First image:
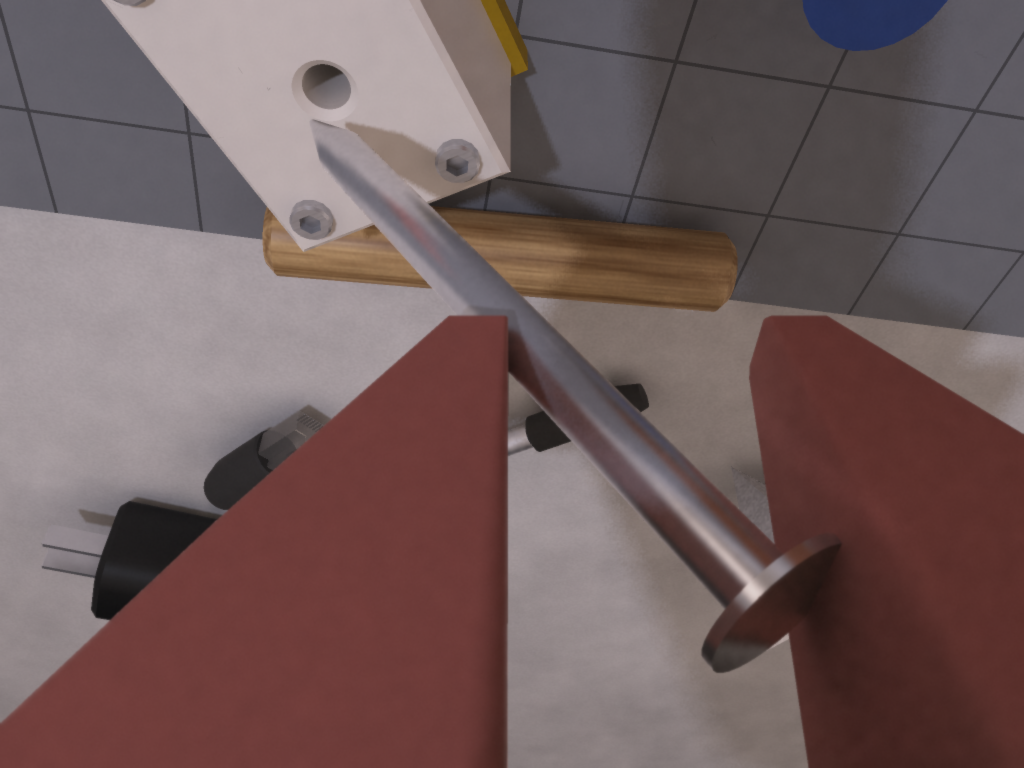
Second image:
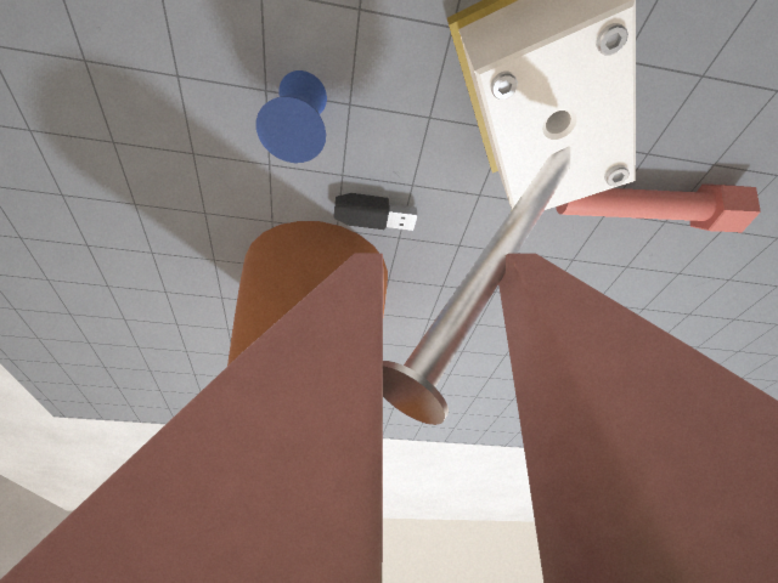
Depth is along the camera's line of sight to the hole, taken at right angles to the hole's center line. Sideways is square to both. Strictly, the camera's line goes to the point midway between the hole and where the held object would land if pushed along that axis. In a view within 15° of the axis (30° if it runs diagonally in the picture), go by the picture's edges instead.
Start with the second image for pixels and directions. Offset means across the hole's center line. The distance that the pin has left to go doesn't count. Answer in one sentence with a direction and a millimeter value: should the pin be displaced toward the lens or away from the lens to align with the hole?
It should be displaced 0.9 mm toward the lens.
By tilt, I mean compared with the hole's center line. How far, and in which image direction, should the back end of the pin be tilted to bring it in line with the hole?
25° to the right
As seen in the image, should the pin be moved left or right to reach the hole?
Right
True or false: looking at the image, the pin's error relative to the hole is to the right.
False
